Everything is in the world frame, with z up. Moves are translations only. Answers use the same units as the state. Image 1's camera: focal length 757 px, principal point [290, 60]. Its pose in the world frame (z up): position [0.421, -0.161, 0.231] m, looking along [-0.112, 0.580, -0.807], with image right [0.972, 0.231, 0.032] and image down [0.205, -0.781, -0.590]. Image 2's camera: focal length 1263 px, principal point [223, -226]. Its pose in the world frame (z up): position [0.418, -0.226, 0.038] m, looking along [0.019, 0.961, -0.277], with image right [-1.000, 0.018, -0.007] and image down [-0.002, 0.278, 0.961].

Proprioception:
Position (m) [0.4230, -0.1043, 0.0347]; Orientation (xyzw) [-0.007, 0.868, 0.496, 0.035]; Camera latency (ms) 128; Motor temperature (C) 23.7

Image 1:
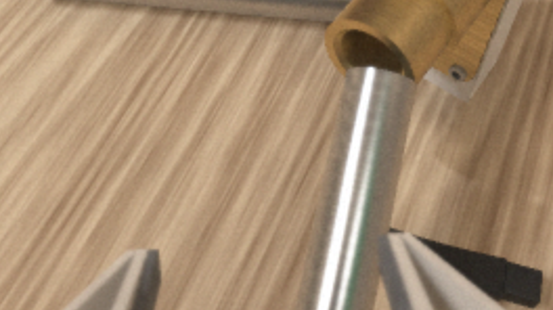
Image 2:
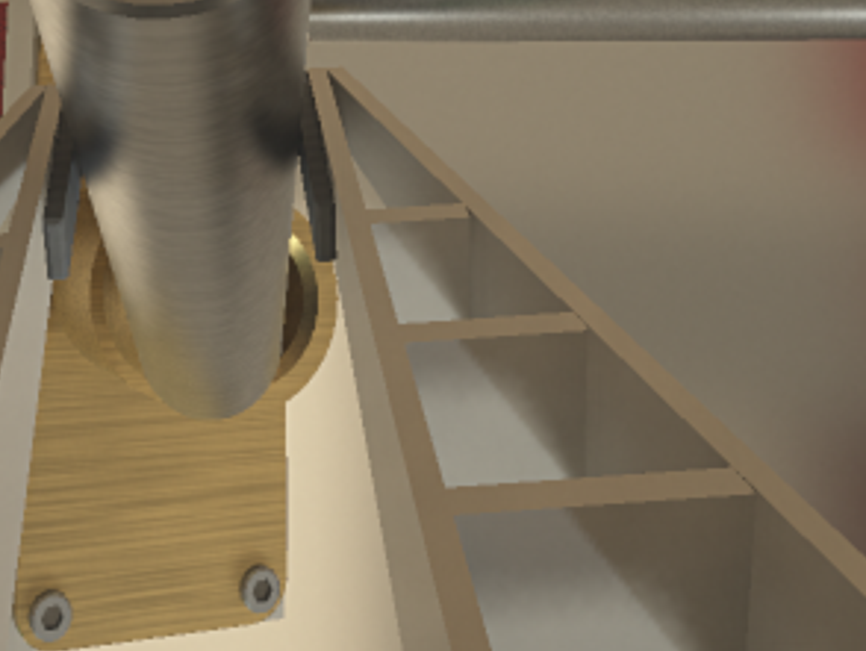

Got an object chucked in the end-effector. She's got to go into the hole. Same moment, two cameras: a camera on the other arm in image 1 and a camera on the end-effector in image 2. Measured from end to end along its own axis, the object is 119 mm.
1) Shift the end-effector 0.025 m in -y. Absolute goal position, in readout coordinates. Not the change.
[0.4230, -0.1293, 0.0347]
